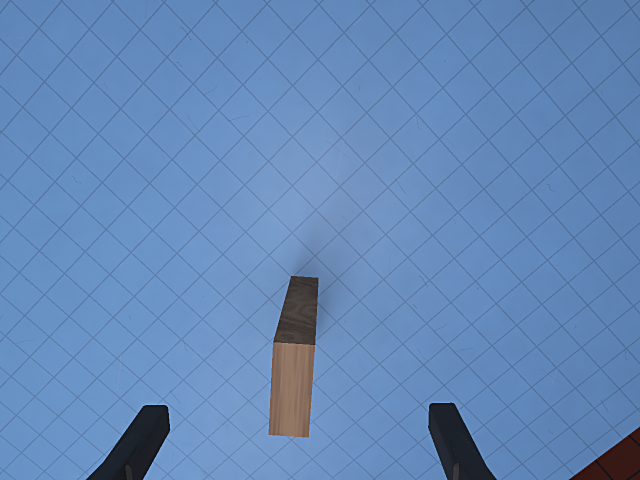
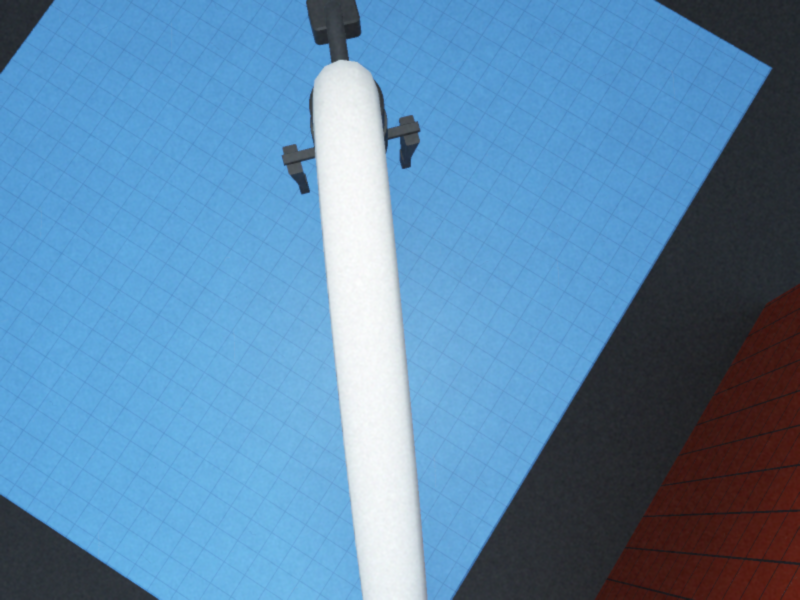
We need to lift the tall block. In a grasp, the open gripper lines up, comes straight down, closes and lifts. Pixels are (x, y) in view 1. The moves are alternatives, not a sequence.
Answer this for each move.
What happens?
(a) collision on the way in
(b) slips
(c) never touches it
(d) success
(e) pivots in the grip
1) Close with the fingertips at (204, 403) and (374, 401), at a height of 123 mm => c
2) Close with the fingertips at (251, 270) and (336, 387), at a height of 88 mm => b
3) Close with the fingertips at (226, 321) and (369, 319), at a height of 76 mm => d
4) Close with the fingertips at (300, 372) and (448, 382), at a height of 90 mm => a
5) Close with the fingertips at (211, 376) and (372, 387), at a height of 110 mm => d
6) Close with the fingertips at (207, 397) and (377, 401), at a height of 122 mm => c
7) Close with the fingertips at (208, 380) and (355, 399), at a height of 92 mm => d
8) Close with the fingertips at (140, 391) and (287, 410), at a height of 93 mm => a
